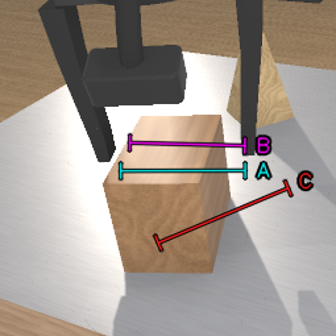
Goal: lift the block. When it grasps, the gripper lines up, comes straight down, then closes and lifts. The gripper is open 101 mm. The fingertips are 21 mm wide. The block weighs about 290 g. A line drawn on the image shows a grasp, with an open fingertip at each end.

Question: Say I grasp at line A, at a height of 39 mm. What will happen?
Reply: It's held firmly, and lifts cleanly.
